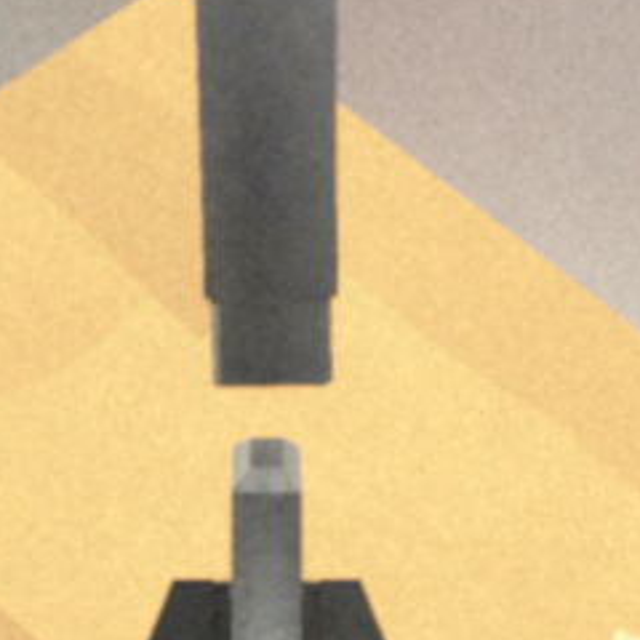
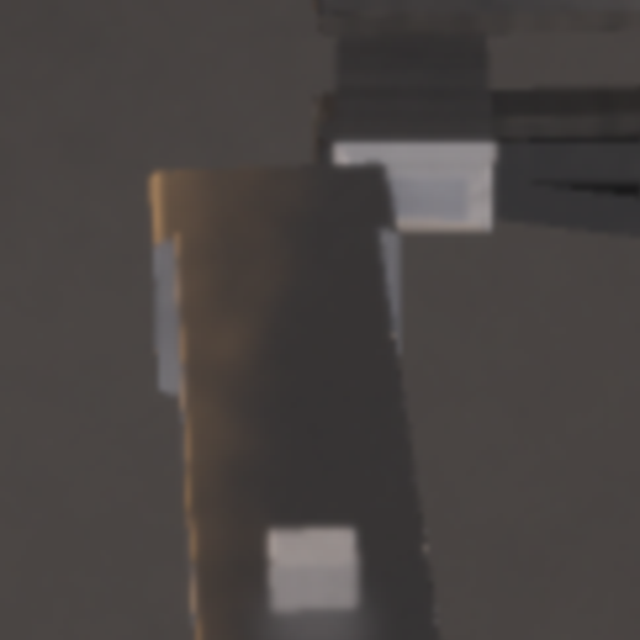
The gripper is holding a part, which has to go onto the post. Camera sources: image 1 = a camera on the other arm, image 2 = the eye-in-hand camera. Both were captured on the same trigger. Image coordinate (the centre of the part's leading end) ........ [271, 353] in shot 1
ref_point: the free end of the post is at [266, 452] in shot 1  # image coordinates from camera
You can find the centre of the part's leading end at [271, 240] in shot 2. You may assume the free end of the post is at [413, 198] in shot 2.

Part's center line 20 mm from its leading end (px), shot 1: [267, 151]
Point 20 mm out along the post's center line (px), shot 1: [266, 239]
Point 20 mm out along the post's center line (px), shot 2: [417, 370]
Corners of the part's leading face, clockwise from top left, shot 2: [150, 169], [389, 159], [389, 309], [155, 319]
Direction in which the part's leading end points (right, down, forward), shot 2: [-0.06, -0.46, 0.88]
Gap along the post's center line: 6.0 mm
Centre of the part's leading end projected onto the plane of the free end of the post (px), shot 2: [273, 191]
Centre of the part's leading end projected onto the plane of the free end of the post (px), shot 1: [271, 413]
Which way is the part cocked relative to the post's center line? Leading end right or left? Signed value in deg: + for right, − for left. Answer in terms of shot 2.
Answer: -4
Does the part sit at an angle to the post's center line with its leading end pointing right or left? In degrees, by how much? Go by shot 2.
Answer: 4° left
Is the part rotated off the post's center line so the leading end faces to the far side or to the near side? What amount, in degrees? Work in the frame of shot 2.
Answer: 1° to the near side
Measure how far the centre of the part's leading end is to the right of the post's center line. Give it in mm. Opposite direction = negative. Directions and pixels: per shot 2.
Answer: -8.8
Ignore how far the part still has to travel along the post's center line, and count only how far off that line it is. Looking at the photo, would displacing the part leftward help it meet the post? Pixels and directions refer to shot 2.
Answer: No
